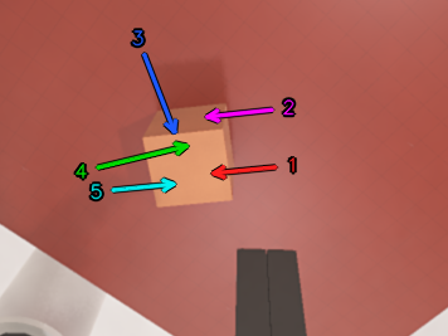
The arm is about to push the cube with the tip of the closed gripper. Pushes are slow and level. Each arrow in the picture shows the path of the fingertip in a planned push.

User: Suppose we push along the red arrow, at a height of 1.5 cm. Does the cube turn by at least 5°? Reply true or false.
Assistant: true

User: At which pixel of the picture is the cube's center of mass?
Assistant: [193, 152]
